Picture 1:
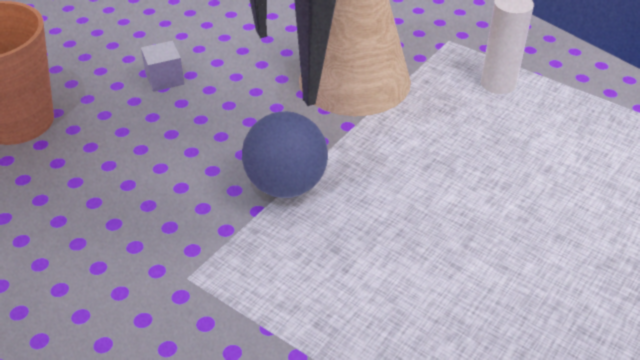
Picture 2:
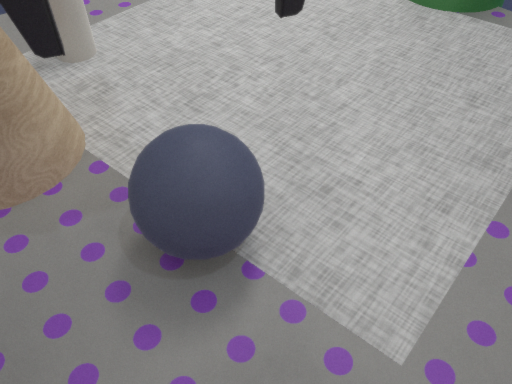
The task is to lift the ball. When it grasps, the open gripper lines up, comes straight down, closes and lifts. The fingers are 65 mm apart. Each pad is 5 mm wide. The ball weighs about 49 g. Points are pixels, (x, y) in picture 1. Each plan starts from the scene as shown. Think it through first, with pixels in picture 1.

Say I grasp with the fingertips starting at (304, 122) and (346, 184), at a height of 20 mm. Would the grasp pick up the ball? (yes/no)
Way in: clear.
The fingers overlap it by 18 mm from their tips.
They only catch its edge, so the first finger pushes it aside.
Answer: no

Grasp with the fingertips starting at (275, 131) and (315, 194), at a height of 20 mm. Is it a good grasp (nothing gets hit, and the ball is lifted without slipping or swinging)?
Way in: clear.
The fingers overlap it by 33 mm from their tips.
Width at the pads: 53 mm
Once gripped, the pads press on it about 10° from head-on.
Weight: about 49 g
Center of mass: (285, 154), 6 mm horizontally from the middle of where it's gripped
The pads can hold that.
Answer: Yes.

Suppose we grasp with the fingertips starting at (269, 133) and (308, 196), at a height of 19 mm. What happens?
Way in: clear.
The fingers overlap it by 35 mm from their tips.
Width at the pads: 53 mm
Once gripped, the pads press on it head-on.
Weight: about 49 g
Center of mass: (285, 154), 2 mm horizontally from the middle of where it's gripped
The pads can hold that.
Answer: It's held firmly, and lifts cleanly.
